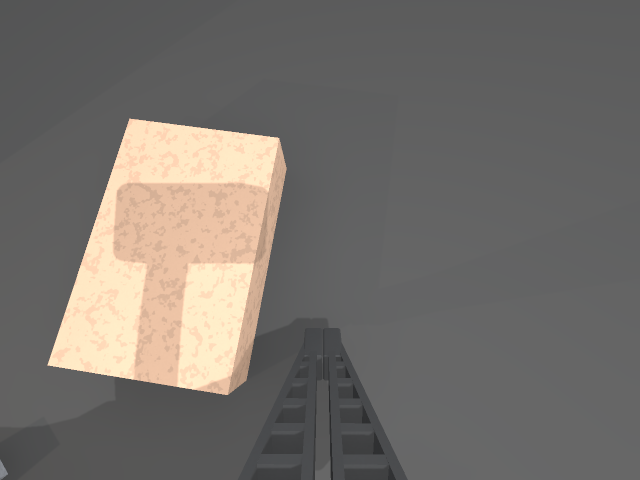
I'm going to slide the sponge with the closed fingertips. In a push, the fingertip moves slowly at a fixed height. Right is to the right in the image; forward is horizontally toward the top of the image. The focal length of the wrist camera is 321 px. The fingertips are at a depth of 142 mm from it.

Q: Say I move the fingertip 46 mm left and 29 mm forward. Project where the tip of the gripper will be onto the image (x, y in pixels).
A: (224, 273)

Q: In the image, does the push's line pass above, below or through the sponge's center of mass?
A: Through it

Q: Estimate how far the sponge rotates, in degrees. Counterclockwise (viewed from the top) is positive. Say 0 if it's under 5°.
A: 0
